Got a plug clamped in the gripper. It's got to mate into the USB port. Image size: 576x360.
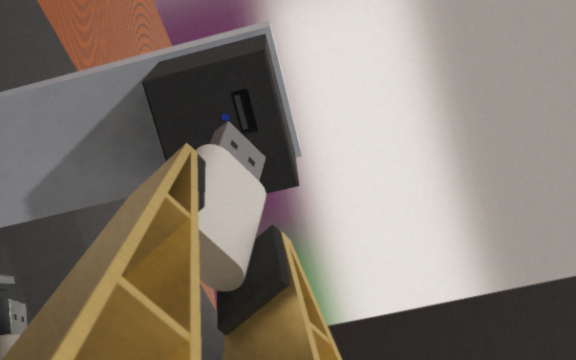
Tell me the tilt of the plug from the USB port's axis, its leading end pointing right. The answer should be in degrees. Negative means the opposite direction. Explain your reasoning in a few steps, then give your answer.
Leading end at (240, 144)
30 mm back along its center line: (210, 232)
If it were straight, that would be at (234, 189)
The difference has a component of 24.9 px left
At about 5.5 px/mm, that's 24.9 / 5.5 = 4.5 mm
Its tail end leans asin(4.5 / 30) = 9° that way, so its leading end points right
Answer: 9
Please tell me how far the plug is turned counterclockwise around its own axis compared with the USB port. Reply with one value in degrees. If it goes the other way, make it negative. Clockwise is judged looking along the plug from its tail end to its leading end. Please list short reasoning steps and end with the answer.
Across its leading end, its midline runs from (221, 125) to (259, 162)
Matched to the USB port, that would run from (232, 120) to (248, 166)
So it's rolled about 28° counterclockwise
Answer: 28
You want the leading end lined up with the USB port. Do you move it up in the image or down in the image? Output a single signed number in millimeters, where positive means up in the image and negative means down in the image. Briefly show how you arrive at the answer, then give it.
Leading end at (240, 144), USB port at (244, 112)
Gap along the axis ≈ 36.9 mm
Pushed straight in, it lands at (245, 107)
Its miss has a component of 5.3 px up in the image
Scale that way ≈ 3.65 px/mm
Offset = 5.3 / 3.65 = 1.5 mm
Answer: -1.5
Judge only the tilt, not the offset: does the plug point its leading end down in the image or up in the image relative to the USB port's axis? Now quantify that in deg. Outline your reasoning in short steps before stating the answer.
Leading end at (240, 144)
30 mm back along its center line: (210, 232)
If it were straight, that would be at (234, 189)
The difference has a component of 46.9 px down in the image
At about 5.15 px/mm, that's 46.9 / 5.15 = 9.1 mm
Its tail end leans asin(9.1 / 30) = 18° that way, so its leading end points up in the image
Answer: 18° up
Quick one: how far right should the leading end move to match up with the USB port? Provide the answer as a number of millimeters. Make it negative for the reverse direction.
-0.2
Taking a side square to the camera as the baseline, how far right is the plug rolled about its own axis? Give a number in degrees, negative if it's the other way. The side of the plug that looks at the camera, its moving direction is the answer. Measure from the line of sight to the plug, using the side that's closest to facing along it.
30
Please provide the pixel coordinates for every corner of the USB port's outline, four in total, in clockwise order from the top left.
(229, 92), (247, 88), (258, 131), (241, 136)
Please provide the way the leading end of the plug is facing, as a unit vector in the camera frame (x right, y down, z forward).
[0.22, -0.57, 0.79]
